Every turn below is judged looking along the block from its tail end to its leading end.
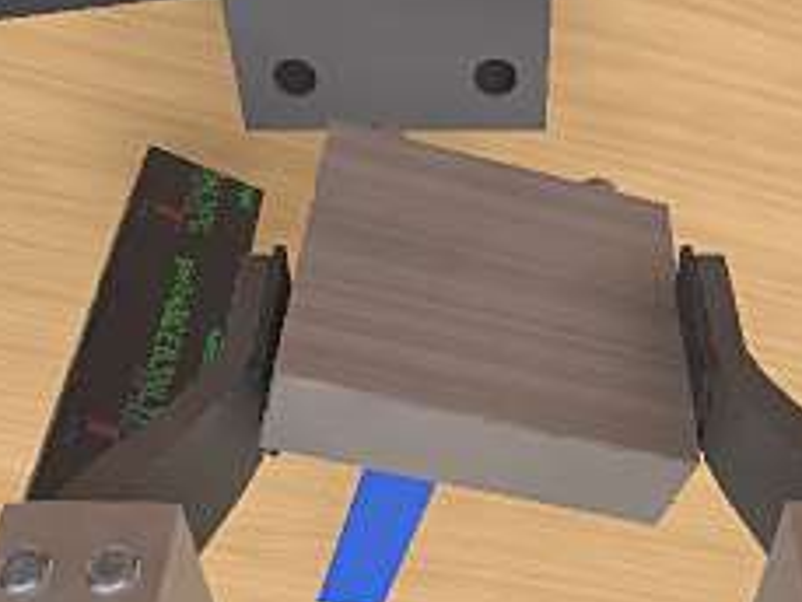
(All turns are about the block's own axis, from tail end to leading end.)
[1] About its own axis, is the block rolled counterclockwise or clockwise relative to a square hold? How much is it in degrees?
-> 16.1° clockwise
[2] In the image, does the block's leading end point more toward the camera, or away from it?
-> Away
